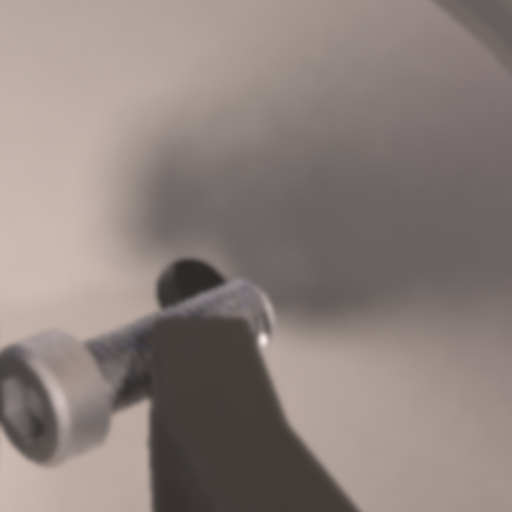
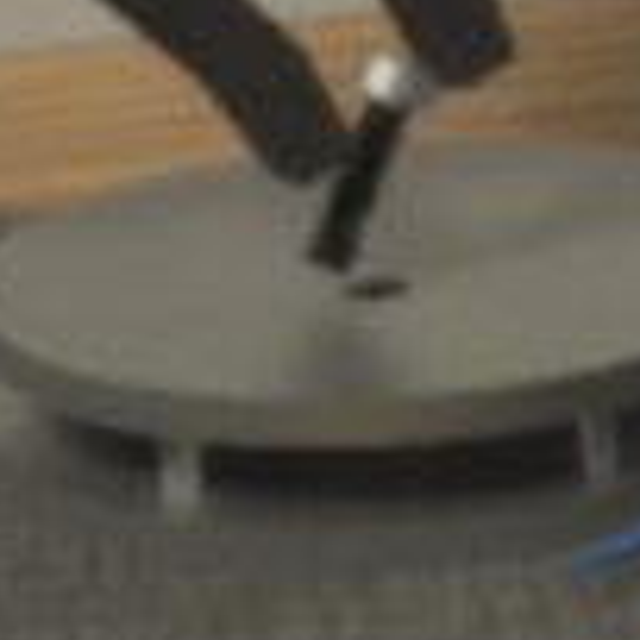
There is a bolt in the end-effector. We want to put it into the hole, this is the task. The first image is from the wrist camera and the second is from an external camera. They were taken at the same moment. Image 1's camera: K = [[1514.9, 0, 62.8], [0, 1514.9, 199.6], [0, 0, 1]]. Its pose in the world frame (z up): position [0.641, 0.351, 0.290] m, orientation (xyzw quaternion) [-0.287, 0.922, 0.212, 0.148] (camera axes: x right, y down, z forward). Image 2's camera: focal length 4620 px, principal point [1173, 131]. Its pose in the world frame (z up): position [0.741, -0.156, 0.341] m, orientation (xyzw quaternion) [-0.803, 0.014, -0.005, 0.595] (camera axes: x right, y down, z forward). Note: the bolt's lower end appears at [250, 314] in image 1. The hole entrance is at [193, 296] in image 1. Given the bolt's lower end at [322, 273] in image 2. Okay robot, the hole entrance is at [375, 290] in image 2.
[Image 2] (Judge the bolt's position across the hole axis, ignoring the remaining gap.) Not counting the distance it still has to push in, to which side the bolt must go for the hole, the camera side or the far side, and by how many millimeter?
To the far side, 3.5 mm.

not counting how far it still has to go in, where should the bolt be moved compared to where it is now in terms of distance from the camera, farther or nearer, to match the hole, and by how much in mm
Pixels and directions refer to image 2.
farther, 3.5 mm

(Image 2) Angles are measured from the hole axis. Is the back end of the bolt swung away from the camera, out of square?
Yes

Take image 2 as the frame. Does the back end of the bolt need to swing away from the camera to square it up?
No

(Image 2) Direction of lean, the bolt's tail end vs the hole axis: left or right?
Right

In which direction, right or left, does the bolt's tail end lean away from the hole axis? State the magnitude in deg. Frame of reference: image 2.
25° right
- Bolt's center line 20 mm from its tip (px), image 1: [107, 374]
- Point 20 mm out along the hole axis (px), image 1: [128, 368]
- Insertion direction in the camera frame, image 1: [0.39, -0.31, 0.87]
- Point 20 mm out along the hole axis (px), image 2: [366, 147]
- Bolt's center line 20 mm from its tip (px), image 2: [377, 132]
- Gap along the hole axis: 4.0 mm
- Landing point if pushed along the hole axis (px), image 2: [324, 302]
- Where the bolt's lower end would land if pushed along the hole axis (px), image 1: [260, 300]
